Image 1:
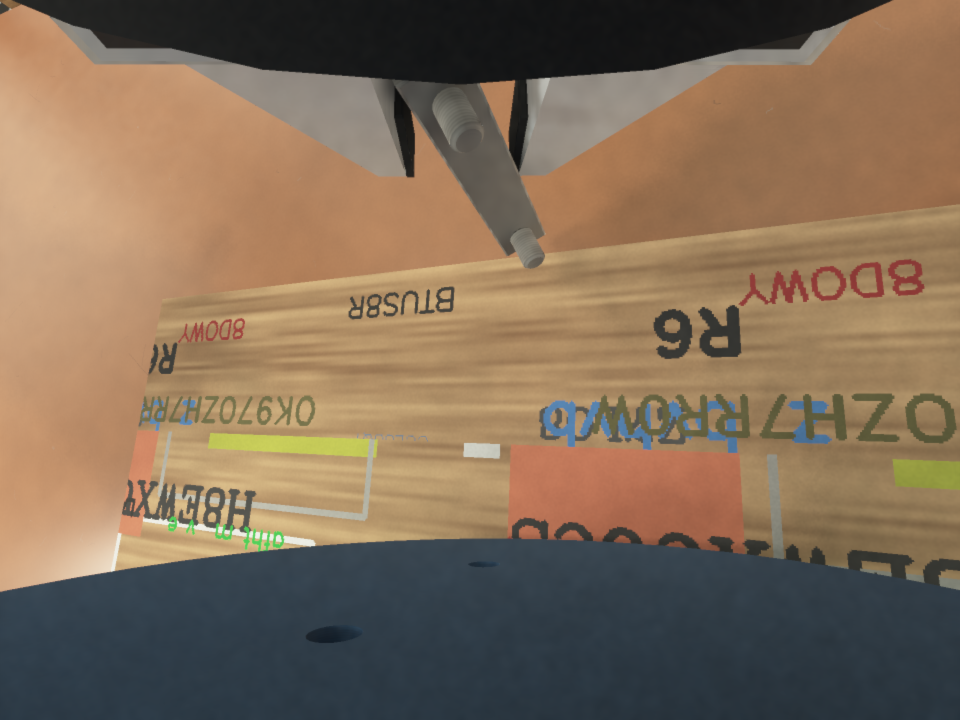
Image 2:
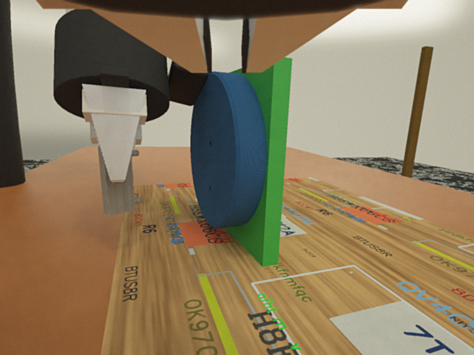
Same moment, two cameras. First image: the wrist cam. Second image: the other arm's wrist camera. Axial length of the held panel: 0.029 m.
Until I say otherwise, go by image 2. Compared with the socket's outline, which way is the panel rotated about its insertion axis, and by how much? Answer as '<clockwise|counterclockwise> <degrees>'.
counterclockwise 4
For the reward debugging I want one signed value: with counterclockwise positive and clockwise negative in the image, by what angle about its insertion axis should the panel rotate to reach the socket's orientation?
-4°
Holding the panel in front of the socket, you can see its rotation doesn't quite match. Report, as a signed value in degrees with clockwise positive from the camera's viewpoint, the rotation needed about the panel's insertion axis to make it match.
+4 degrees
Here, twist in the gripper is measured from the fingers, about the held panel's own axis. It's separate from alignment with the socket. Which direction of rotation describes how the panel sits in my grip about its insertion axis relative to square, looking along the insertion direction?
Clockwise
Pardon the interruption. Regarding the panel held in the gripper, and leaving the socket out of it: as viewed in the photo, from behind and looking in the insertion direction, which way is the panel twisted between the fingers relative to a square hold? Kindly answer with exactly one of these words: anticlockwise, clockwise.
clockwise
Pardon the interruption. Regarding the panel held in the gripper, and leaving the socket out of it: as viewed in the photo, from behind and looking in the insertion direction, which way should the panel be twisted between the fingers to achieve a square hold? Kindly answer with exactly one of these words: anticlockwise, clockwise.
anticlockwise
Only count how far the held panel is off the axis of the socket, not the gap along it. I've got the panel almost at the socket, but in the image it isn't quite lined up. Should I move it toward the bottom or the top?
top
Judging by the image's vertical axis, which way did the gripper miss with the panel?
Down
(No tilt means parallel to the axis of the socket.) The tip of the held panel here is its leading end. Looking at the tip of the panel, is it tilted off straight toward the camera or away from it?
Away
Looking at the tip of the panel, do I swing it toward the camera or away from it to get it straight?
Toward
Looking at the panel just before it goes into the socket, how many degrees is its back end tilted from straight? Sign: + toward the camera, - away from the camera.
+23°
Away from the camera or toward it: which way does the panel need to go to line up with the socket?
toward
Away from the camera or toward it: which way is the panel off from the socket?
away
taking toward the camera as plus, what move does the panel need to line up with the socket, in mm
+11 mm
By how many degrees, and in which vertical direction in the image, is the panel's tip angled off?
4° up
